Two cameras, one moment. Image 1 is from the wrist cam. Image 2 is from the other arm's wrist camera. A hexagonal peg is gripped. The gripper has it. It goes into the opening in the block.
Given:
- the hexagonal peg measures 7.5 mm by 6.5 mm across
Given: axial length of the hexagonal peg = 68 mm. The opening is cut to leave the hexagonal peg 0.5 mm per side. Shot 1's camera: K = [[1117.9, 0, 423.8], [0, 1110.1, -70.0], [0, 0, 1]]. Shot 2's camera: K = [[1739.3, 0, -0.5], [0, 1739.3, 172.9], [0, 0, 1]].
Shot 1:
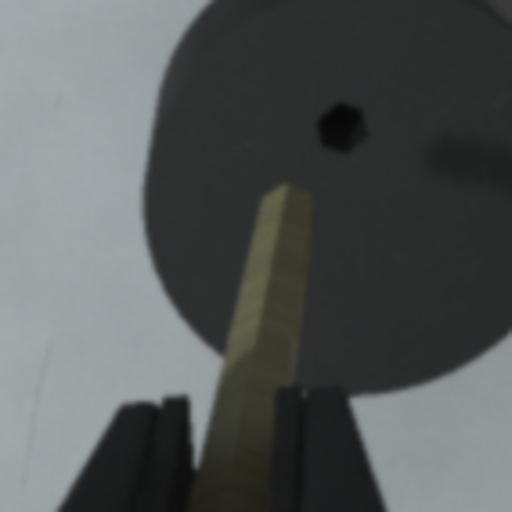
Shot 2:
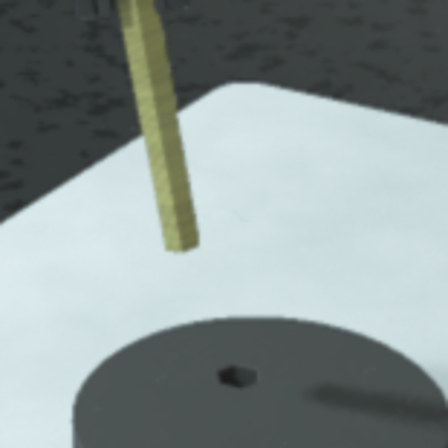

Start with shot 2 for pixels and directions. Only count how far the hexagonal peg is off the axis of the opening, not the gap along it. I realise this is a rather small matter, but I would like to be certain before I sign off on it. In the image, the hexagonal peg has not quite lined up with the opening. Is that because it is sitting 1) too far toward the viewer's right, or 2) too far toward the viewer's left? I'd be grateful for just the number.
2
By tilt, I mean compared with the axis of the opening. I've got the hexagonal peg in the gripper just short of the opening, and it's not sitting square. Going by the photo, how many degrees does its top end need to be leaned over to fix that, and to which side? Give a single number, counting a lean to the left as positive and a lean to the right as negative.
-8°
